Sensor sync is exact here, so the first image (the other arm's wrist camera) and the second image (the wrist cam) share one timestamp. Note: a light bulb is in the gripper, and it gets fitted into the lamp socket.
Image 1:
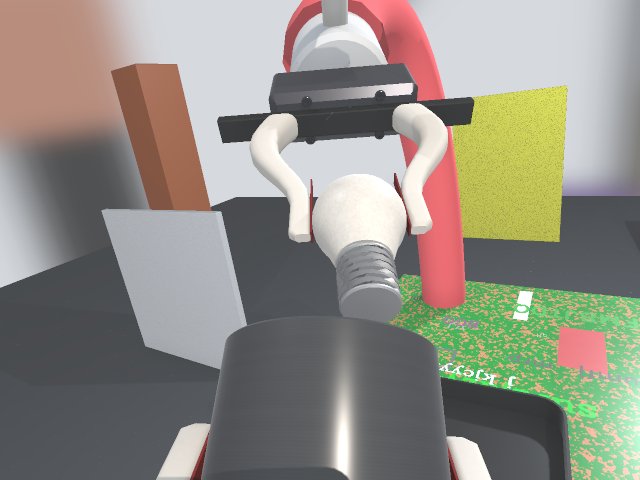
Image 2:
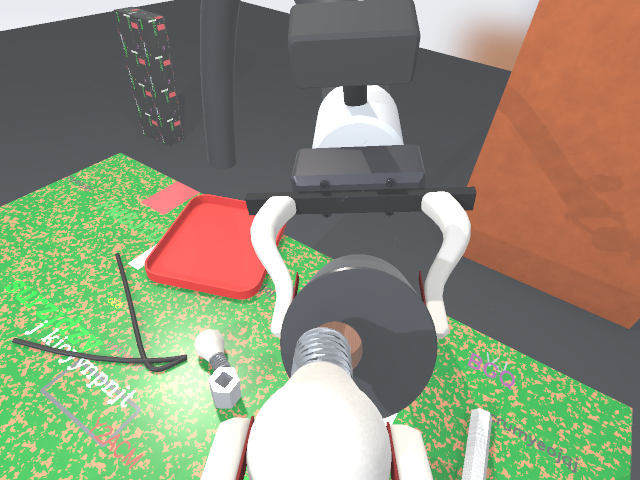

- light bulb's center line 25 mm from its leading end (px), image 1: [361, 243]
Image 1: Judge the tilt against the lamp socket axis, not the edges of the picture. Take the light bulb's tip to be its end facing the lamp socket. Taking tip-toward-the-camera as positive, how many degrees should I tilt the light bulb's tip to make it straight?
-17 degrees
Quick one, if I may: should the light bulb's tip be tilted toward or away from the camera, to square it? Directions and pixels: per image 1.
Away
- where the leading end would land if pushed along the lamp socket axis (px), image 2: [326, 338]
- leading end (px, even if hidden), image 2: [322, 350]
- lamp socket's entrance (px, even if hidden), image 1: [358, 355]
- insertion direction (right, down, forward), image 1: [-0.05, 0.85, -0.53]
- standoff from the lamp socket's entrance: 11.5 mm
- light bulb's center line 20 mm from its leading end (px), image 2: [321, 397]
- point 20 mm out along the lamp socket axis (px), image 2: [330, 370]
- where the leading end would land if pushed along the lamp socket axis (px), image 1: [371, 352]
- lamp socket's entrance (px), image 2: [335, 348]
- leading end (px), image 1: [370, 307]
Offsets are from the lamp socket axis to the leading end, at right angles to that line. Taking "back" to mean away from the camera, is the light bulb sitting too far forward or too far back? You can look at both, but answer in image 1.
too far forward
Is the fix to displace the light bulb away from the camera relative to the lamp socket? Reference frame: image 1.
Yes
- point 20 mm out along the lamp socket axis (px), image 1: [358, 282]
